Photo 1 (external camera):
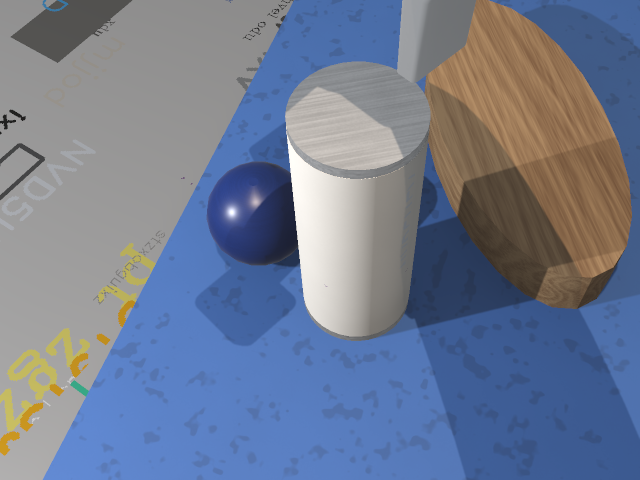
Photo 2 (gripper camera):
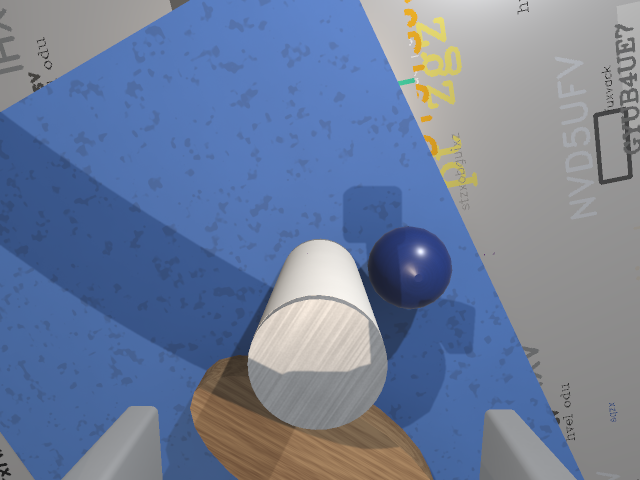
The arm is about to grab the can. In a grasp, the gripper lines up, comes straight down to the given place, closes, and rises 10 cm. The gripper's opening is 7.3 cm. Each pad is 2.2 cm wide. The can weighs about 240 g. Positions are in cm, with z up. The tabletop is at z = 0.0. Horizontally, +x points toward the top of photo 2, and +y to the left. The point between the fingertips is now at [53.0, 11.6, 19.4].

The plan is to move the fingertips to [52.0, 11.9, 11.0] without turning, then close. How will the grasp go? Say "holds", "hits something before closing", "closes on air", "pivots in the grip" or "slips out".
holds

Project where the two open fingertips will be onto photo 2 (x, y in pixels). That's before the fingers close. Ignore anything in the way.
[232, 340] and [399, 341]

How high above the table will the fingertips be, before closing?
11.0 cm
